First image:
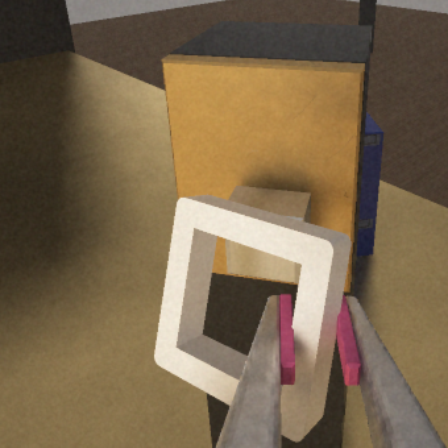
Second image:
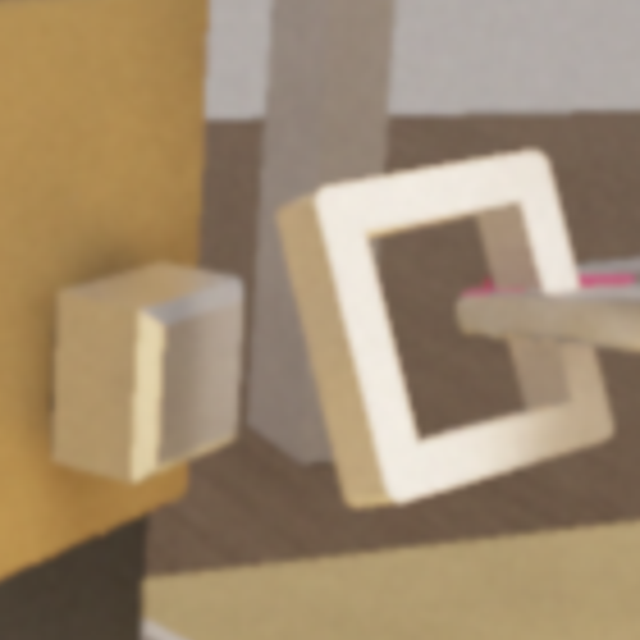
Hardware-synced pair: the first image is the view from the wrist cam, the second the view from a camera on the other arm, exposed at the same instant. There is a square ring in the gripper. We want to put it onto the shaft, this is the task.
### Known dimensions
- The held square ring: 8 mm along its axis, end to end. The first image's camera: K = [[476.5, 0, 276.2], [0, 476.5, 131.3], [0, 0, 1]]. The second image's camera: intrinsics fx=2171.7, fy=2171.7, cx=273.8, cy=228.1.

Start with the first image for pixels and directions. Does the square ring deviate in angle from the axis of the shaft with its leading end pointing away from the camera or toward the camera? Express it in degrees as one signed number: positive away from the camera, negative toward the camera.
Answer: 18
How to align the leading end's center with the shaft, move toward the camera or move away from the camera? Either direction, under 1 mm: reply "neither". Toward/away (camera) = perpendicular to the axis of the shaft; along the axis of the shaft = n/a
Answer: Away
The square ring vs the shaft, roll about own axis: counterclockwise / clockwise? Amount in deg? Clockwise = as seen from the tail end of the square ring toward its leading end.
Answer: Clockwise, 1°
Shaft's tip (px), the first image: (261, 251)
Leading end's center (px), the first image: (258, 297)
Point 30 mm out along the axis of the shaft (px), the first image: (227, 340)
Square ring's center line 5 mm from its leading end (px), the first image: (244, 304)
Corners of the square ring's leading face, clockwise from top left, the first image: (204, 192), (353, 235), (322, 422), (180, 348)
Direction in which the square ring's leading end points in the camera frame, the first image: [0.51, 0.04, 0.86]
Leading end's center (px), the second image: (425, 329)
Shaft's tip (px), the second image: (200, 381)
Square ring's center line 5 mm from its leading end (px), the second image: (452, 323)
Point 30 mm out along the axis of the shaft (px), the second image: (410, 432)
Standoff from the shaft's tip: 27.7 mm
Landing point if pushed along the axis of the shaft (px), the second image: (233, 288)
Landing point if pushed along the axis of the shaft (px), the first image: (285, 220)
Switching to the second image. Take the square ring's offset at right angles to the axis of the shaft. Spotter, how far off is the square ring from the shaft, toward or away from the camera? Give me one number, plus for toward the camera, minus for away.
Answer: -2.7 mm
